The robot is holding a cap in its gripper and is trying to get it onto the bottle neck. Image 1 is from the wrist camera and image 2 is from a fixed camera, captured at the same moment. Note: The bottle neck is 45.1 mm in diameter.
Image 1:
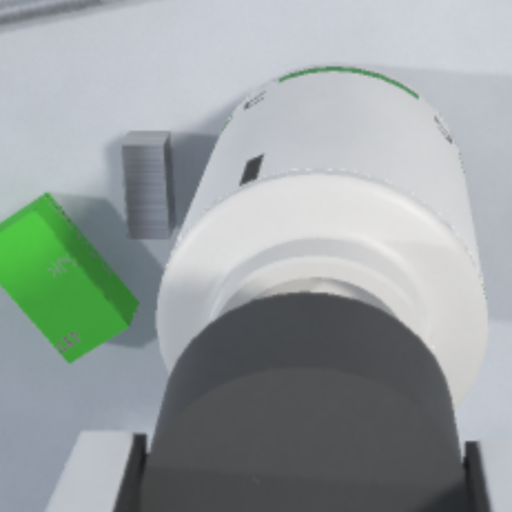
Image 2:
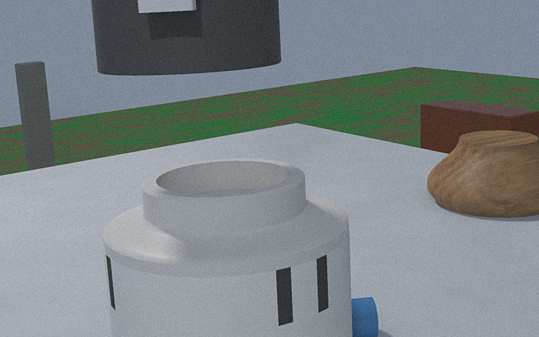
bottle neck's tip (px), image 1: (317, 362)
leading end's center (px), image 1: (307, 420)
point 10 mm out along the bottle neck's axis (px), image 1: (314, 390)
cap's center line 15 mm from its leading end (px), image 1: (305, 475)
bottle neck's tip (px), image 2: (223, 176)
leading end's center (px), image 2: (190, 66)
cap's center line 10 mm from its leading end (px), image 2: (187, 28)
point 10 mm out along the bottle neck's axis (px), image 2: (221, 140)
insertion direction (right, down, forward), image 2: [0.05, 0.97, 0.23]
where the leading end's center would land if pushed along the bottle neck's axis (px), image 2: (198, 177)
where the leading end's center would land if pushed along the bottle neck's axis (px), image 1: (317, 331)

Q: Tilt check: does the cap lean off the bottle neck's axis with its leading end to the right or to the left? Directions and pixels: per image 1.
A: left

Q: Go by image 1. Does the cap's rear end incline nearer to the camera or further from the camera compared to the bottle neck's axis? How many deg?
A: 0 deg

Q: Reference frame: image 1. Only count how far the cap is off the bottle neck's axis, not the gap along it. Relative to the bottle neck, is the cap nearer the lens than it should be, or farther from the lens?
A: Nearer

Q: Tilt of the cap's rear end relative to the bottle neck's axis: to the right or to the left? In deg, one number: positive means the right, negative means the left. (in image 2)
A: 0
